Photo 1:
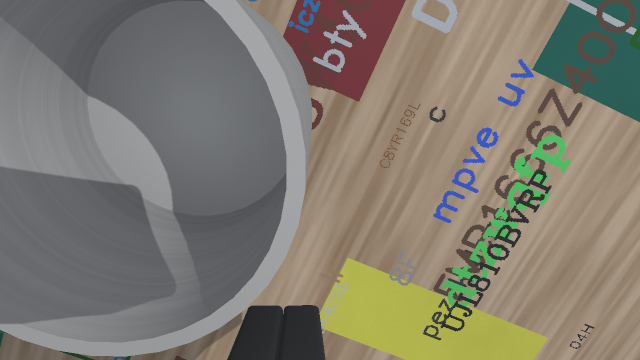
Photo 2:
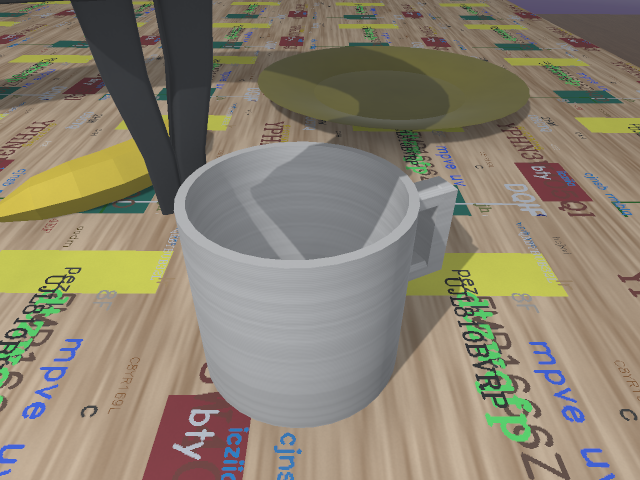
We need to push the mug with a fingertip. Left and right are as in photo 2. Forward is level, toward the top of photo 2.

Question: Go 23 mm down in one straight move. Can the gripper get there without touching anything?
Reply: Yes.
